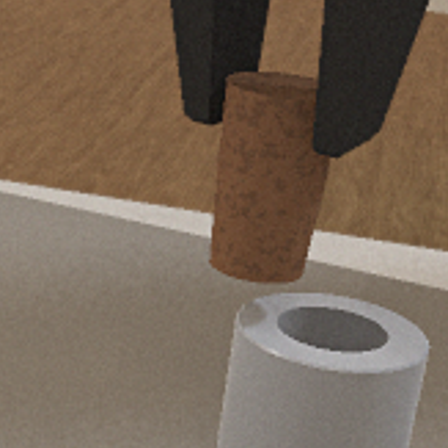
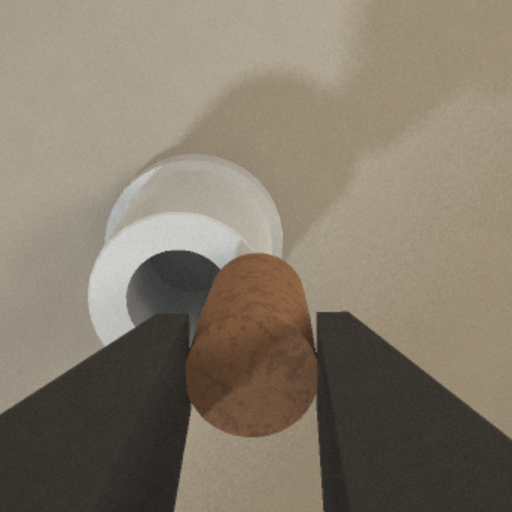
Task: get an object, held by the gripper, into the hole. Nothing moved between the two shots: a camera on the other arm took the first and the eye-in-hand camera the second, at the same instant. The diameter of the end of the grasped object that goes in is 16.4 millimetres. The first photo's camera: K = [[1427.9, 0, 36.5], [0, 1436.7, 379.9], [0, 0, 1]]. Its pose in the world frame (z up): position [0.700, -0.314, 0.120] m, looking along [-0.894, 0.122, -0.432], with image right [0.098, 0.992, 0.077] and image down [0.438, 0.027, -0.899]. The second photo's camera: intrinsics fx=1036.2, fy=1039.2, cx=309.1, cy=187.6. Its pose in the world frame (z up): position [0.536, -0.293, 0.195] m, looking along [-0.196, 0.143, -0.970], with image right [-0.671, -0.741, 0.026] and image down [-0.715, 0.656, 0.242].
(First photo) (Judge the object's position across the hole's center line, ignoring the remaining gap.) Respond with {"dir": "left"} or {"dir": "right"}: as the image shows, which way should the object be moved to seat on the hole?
{"dir": "right"}
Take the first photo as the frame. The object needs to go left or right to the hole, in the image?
Right
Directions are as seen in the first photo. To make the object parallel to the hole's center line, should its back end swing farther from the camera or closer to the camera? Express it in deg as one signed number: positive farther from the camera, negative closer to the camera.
-1
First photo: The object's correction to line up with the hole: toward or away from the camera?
Toward
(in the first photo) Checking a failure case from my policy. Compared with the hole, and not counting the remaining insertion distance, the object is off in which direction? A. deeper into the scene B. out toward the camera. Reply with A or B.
A
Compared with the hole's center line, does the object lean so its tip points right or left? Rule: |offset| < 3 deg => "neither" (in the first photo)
neither
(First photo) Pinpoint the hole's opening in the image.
[332, 328]
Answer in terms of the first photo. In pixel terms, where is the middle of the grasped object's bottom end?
[255, 266]
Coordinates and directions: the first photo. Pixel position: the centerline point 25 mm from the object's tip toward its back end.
[282, 107]
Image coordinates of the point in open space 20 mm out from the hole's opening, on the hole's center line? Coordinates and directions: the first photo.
[354, 205]
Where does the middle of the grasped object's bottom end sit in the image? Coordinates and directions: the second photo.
[257, 297]
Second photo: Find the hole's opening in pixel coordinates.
[179, 300]
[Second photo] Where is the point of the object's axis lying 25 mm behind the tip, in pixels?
[252, 365]
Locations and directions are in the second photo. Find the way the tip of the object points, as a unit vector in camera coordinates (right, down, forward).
[-0.02, -0.26, 0.97]
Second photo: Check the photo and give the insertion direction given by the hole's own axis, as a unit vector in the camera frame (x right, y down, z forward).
[-0.03, -0.24, 0.97]
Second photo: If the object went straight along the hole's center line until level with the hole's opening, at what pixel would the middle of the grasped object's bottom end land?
[258, 281]
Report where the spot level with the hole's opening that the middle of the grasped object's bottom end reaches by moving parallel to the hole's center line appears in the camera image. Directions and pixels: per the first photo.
[249, 309]
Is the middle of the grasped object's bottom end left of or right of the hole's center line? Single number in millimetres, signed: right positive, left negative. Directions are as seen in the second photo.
+12.2
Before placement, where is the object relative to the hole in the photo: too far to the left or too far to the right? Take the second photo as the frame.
It's too far to the right.
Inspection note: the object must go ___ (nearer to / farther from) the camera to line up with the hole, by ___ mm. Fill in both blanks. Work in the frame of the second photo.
Farther from, 5.4 mm
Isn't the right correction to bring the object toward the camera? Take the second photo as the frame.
No
